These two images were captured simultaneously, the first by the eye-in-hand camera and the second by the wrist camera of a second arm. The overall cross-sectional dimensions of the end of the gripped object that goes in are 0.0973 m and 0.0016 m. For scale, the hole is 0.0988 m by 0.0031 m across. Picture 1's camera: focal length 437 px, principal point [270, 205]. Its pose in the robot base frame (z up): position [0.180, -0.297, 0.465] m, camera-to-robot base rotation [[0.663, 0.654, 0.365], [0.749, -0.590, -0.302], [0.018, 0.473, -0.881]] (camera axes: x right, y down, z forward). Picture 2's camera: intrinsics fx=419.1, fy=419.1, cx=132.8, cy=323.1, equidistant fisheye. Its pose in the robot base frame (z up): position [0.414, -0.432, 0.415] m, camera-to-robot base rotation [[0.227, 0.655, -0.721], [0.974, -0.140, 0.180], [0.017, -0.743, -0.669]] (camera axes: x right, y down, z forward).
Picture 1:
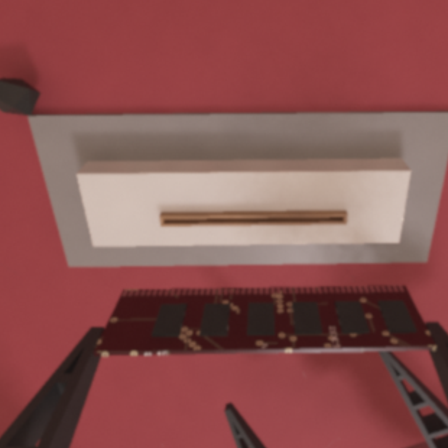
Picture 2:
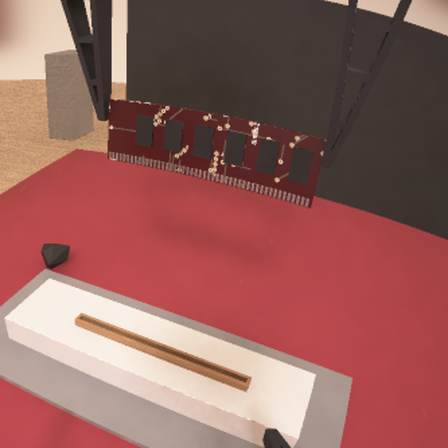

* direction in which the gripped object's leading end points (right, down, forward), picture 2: [-0.05, 0.78, 0.63]
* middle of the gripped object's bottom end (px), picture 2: [203, 178]
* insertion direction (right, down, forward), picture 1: [-0.02, -0.47, 0.88]
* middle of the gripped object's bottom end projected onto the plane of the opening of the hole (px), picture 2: [185, 324]
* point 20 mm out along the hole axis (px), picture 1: [253, 240]
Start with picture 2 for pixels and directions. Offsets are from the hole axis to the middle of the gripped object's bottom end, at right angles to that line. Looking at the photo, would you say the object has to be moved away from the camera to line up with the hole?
No
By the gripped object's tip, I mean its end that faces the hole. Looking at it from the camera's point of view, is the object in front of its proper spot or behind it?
behind
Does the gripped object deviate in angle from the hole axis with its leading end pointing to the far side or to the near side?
near side
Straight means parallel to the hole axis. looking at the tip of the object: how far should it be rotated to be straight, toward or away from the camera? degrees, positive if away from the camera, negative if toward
+3°
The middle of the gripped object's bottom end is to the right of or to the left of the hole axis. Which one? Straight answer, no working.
right
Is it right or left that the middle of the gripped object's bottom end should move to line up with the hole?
left
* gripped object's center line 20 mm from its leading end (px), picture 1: [265, 327]
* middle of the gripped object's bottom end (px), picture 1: [265, 288]
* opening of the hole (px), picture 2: [158, 347]
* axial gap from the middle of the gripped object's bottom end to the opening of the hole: 87 mm
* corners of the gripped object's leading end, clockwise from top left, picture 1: [130, 288], [398, 284], [397, 288], [131, 292]
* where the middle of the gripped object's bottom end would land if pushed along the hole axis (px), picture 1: [263, 181]
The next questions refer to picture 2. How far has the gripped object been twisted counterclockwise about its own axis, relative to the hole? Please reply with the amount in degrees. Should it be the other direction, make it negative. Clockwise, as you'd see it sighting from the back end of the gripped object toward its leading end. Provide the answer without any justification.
0
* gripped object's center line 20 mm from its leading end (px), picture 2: [208, 135]
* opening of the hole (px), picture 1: [253, 220]
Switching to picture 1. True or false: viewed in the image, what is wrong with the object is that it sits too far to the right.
True
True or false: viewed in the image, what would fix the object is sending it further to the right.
False
